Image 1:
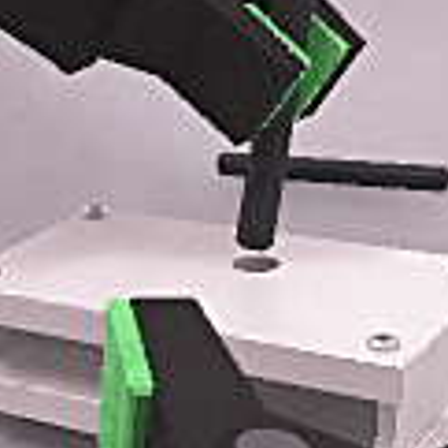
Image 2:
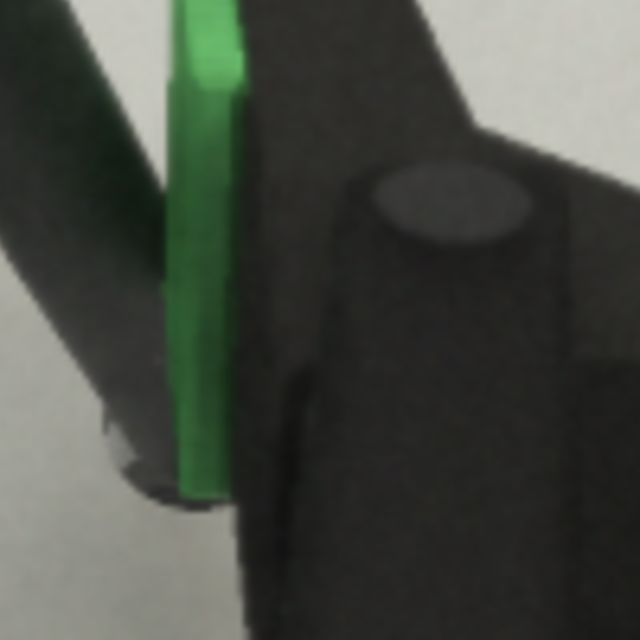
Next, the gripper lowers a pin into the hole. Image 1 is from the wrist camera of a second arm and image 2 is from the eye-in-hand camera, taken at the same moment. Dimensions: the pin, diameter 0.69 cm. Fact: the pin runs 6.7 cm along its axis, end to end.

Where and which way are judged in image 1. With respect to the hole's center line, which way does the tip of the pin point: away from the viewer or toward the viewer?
Toward

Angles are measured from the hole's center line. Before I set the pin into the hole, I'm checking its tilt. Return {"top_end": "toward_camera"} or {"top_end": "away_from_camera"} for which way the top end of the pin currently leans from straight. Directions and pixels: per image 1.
{"top_end": "away_from_camera"}

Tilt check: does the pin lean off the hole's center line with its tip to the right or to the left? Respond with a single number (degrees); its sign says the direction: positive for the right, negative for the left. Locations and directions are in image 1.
-8.3

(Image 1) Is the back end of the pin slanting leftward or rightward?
It slants rightward.

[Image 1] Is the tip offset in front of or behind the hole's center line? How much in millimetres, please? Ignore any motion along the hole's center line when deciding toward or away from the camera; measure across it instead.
Behind, 0.3 mm

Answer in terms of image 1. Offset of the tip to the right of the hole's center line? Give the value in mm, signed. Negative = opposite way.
-0.5
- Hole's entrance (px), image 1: [255, 264]
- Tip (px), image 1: [253, 248]
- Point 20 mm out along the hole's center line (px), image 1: [257, 156]
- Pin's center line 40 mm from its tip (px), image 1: [290, 22]
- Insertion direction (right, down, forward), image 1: [0.08, 0.91, 0.41]
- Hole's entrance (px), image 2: [195, 422]
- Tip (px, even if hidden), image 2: [197, 415]
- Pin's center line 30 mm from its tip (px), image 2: [48, 158]
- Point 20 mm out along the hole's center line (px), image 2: [217, 270]
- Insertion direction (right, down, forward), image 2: [0.00, 0.42, 0.91]
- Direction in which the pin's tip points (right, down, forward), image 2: [0.24, 0.42, 0.87]
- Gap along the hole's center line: 2.8 mm
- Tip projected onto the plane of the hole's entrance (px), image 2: [195, 434]
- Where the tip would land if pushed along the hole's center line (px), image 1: [253, 263]
